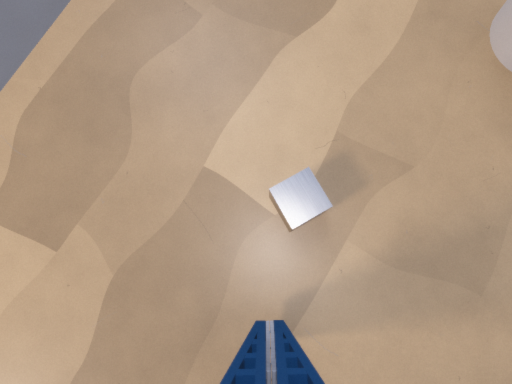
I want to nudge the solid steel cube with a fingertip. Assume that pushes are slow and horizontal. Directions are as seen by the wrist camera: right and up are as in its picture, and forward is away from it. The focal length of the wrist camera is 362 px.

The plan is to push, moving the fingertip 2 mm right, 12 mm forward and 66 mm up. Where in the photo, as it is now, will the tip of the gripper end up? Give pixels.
[273, 190]

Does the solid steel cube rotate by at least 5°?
Yes.

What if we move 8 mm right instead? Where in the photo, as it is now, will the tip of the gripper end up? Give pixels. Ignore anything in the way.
[288, 336]
